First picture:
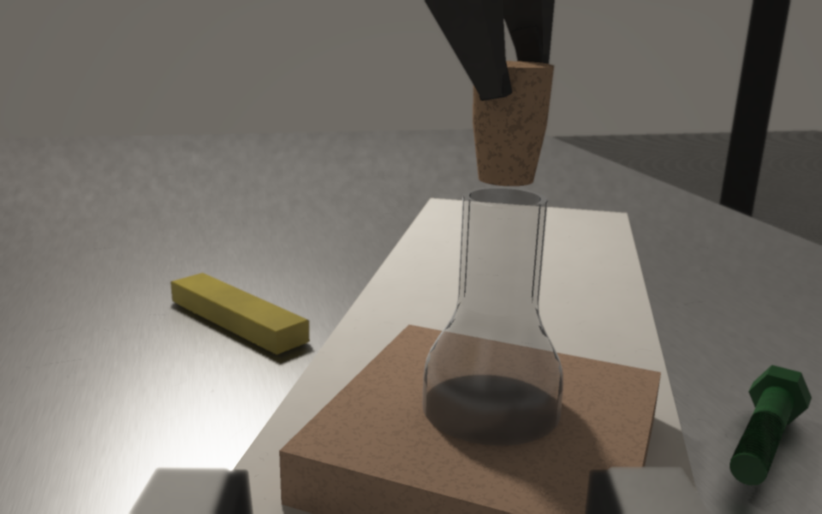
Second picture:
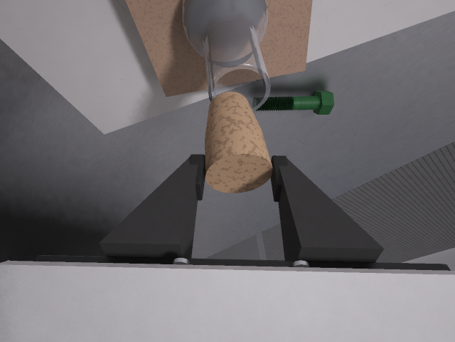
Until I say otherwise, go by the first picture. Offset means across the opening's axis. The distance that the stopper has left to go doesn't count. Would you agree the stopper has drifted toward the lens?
Yes
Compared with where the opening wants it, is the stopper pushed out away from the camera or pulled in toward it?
Pulled in
